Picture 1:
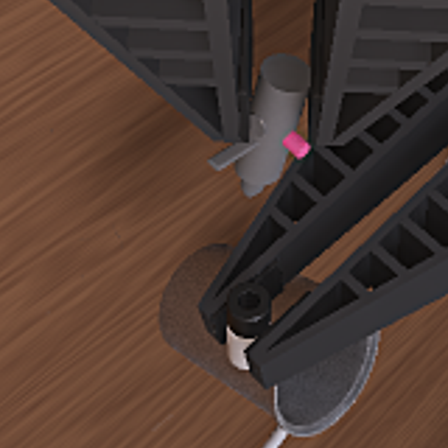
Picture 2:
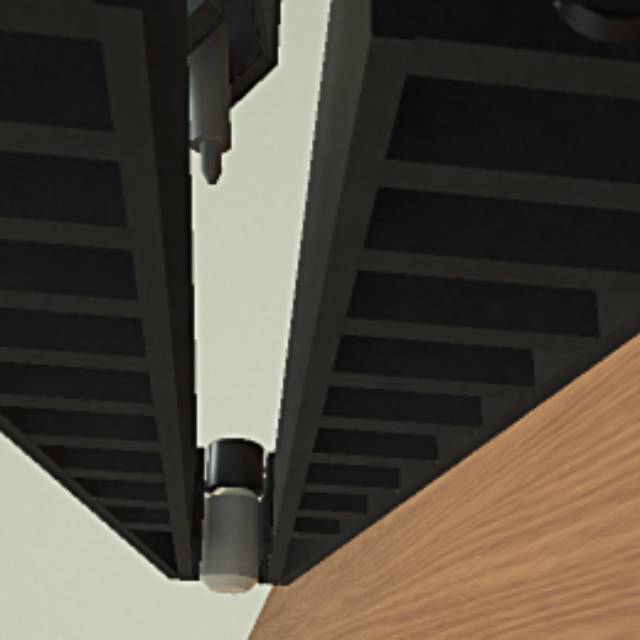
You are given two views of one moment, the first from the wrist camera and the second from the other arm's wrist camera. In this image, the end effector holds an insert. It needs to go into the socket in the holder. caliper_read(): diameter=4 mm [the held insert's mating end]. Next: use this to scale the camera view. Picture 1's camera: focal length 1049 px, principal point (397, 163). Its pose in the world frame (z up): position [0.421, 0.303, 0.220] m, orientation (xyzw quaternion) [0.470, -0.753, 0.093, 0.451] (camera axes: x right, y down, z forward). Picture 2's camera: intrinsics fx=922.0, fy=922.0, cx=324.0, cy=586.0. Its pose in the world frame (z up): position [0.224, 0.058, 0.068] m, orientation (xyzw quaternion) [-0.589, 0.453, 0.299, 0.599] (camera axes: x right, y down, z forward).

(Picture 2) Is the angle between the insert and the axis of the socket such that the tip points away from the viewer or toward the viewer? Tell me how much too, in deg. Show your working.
Tip at (212, 183)
20 mm back along its center line: (208, 78)
If it were straight, that would be at (218, 90)
The difference has a component of 12.8 px toward the viewer
At about 3.73 px/mm, that's 12.8 / 3.73 = 3.4 mm
Its back end leans asin(3.4 / 20) = 10° that way, so its tip points away from the viewer
Answer: away, 10 deg

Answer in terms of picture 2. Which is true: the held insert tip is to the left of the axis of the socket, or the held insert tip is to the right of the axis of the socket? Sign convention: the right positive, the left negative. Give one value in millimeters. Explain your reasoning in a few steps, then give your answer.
Tip at (212, 183), socket at (237, 446)
Gap along the axis ≈ 54.2 mm
Pushed straight in, it lands at (193, 456)
Its miss has a component of 43.0 px to the left
Scale that way ≈ 5.76 px/mm
Offset = 43.0 / 5.76 = 7.5 mm
Answer: -7.5

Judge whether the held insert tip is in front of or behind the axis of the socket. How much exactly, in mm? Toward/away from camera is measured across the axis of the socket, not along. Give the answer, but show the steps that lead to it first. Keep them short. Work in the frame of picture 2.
Picture 2: tip at (212, 183), socket at (237, 446)
Picture 1: tip at (249, 193), socket at (249, 300)
Let g be the gap along the axis, d the offset away from picture 2's camera, and s the offset to the right in picture 2
s ≈ -7.5 mm
In picture 2 it looks 48.9 mm out along the axis: 0.94 g - 0.33 d - 0.01 s = 48.9
In picture 1 it looks 0.0 mm across the axis (right is positive): -0.73 d - 0.69 s = 0.0
Solving: g = 54.4 mm, d = 7.1 mm
Answer: behind, 7.1 mm
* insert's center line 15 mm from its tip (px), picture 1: (267, 135)
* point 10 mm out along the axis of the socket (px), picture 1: (249, 276)
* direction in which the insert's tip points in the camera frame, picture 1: [-0.29, 0.62, 0.72]
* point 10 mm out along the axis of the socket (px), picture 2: (240, 391)
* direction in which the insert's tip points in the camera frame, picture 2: [0.03, 1.00, -0.01]
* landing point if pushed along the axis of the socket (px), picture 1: (249, 343)
